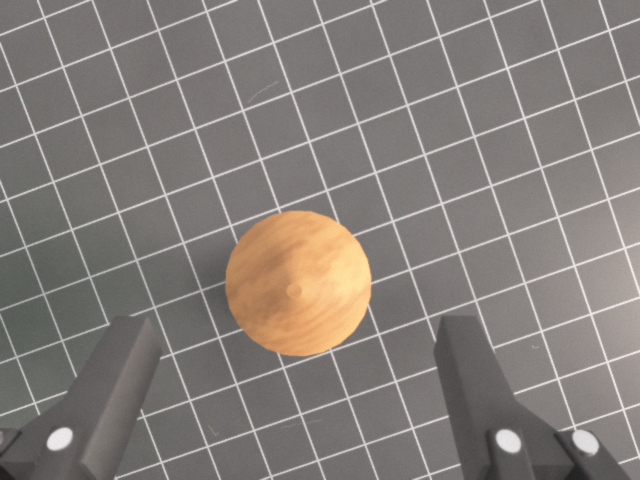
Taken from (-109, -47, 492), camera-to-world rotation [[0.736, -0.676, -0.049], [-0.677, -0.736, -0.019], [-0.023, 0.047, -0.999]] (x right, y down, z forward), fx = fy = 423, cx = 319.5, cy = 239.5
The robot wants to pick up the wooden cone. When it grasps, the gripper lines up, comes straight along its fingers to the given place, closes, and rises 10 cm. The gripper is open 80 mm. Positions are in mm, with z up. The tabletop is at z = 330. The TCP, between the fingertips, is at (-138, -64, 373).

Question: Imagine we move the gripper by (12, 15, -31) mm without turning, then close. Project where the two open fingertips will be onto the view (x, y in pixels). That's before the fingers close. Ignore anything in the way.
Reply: (188, 258) and (412, 256)

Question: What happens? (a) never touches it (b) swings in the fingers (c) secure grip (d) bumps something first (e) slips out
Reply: e
